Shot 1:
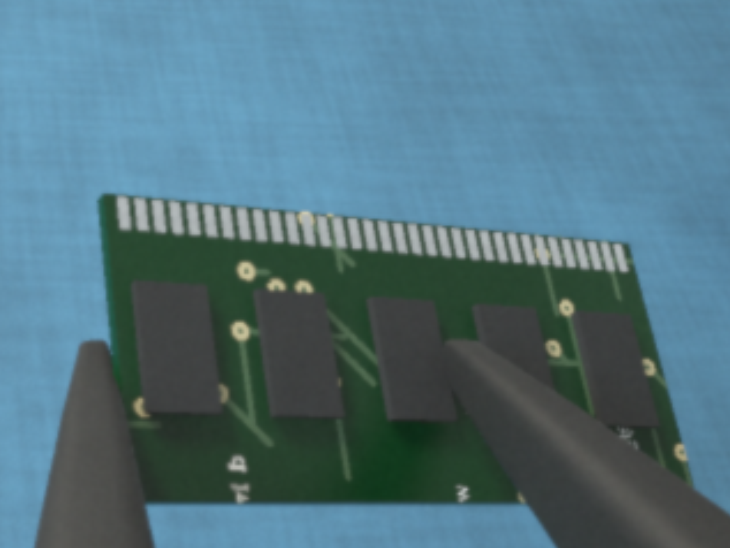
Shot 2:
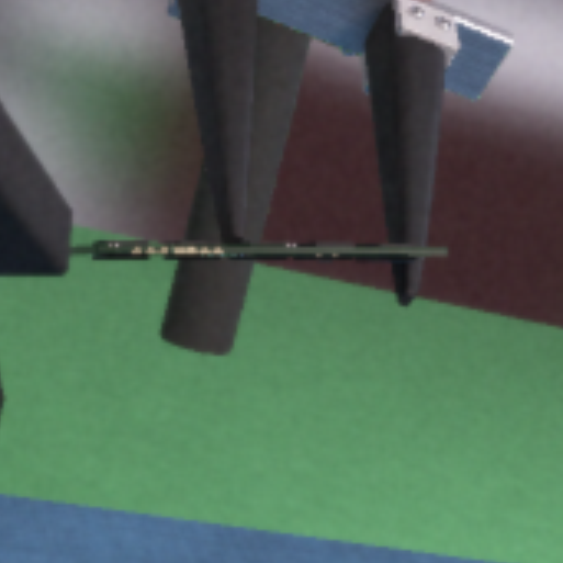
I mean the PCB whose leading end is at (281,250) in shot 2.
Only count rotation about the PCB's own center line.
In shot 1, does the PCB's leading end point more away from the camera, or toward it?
Away
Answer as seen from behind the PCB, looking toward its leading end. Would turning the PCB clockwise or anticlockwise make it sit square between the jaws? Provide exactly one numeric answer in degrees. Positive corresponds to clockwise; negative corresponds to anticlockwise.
-18
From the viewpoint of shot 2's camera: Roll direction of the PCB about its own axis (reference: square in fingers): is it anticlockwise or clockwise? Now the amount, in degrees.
18° anticlockwise
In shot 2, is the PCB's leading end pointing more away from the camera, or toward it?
Toward
